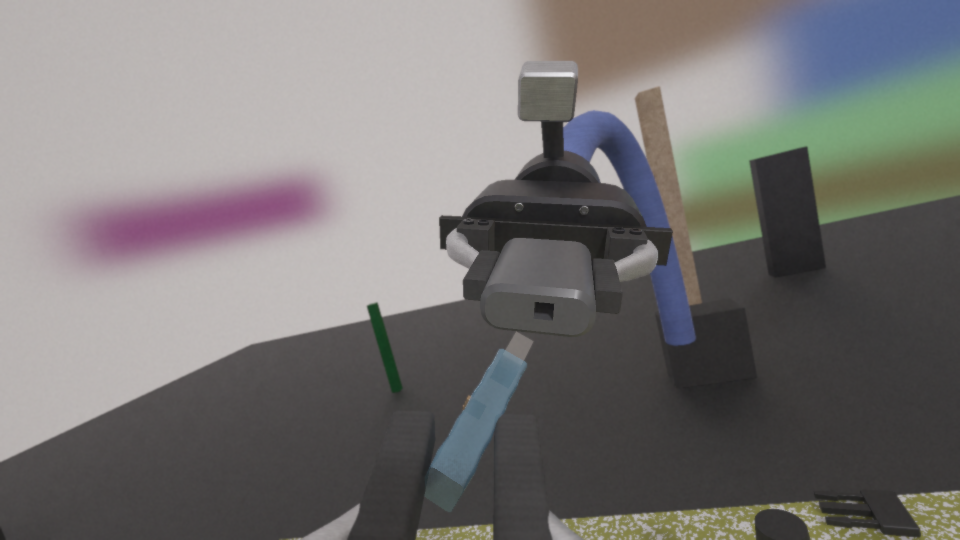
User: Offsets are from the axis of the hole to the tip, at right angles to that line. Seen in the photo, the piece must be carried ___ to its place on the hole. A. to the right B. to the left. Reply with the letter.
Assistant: A
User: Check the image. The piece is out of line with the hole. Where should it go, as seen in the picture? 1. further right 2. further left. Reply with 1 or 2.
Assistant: 1
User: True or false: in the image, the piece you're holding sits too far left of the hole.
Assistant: True
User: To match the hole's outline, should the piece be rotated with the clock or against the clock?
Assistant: against
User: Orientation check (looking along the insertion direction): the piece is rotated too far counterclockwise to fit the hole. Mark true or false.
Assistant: False
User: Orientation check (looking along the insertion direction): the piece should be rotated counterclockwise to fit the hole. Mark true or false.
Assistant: True
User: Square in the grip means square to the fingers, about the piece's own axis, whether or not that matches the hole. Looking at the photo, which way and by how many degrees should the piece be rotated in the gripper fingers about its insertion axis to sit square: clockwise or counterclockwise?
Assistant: counterclockwise, 19.5°
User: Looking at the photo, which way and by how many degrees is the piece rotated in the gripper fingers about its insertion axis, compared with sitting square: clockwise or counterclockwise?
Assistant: clockwise, 19.5°
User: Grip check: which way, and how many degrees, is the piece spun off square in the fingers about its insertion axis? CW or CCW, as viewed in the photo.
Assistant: CW 19.5°
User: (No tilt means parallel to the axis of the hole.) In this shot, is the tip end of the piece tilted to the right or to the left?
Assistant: It's tilted to the right.
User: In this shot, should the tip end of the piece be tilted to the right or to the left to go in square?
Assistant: It should be tilted to the left.
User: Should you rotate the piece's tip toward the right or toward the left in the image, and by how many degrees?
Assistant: Toward the left, 11.2°
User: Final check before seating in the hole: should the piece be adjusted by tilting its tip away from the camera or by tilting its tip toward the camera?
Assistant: It should be adjusted by tilting its tip 6.4° away from the camera.
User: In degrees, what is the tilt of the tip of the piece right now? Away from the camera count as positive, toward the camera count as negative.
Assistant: -6.4°
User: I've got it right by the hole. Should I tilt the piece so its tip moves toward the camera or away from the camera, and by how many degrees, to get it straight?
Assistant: Tip away from the camera, 6.4°
